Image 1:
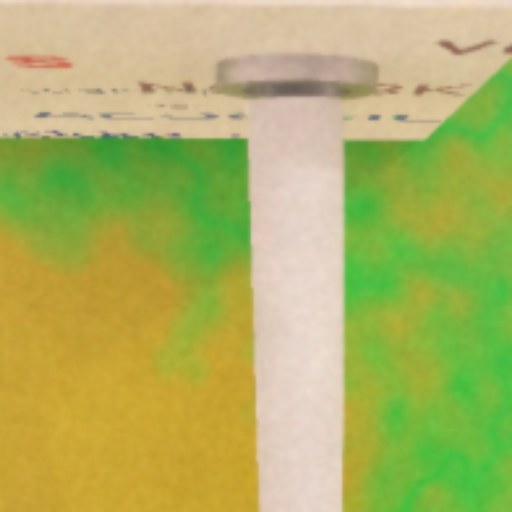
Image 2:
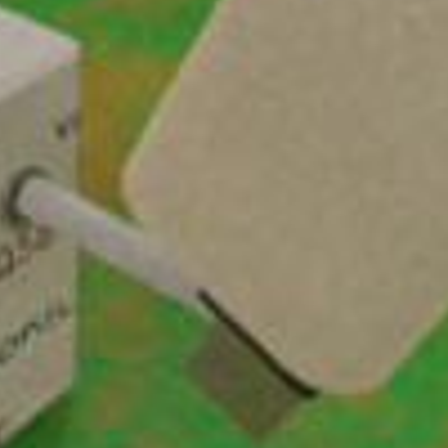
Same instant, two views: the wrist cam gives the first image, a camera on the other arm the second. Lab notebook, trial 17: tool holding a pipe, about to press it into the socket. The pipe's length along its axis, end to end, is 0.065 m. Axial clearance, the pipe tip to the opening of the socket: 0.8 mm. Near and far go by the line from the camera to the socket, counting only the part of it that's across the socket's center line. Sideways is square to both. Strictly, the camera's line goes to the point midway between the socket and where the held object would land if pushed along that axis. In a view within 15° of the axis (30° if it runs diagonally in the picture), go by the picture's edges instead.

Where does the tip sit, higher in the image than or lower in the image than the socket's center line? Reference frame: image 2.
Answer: higher

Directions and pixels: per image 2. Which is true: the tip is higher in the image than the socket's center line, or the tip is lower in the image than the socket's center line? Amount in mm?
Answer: higher, 1.1 mm

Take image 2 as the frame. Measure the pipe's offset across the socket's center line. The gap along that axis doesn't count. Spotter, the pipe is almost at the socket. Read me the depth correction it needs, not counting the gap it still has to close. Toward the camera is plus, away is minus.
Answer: -1.2 mm

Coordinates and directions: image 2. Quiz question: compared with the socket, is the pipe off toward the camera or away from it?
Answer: Toward it

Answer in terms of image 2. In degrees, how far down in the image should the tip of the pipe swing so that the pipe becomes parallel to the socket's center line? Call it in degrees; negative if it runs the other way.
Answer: 1

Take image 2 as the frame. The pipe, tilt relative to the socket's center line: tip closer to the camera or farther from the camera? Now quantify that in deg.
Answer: closer, 2°

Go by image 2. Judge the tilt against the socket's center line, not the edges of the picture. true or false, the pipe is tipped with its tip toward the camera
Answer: true

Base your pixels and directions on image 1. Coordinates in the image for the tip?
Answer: x=295, y=101

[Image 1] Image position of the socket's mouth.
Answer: x=296, y=91

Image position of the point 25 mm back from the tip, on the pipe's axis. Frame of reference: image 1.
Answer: x=300, y=446

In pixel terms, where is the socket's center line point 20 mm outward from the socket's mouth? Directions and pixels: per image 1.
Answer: x=296, y=373

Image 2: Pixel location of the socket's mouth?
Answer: x=27, y=200

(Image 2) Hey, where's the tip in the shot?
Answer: x=30, y=194

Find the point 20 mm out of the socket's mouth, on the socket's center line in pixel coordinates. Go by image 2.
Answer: x=114, y=246

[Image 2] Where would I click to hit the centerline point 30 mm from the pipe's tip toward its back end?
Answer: x=166, y=269

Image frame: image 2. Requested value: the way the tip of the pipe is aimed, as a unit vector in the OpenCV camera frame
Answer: [-0.80, -0.34, 0.49]

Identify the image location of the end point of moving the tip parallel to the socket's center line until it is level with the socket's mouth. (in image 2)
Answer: x=26, y=193

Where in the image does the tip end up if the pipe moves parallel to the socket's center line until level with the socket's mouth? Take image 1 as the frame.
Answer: x=295, y=88
